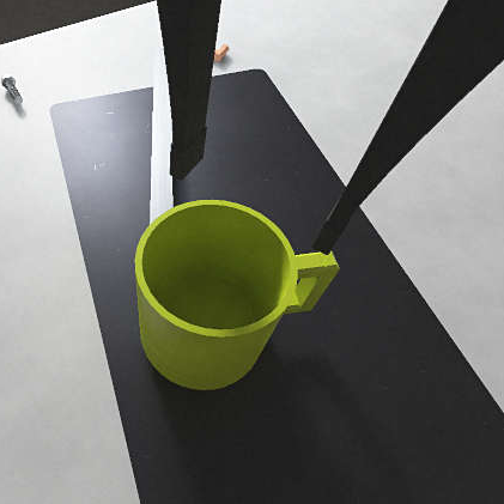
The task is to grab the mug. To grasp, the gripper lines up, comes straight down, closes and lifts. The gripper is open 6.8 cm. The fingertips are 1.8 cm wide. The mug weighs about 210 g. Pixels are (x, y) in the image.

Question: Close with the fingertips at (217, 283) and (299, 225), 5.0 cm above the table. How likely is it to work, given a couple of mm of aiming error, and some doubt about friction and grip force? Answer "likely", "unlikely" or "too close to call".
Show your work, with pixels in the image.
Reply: Way in: clear.
The fingers overlap it by 3.3 cm from their tips.
Width at the pads: 0.4 cm
Once gripped, the pads press on it about 10° from head-on.
Weight: about 210 g
Center of mass: (215, 304), 3.3 cm horizontally from the middle of where it's gripped
The pads can hold that.
Answer: likely
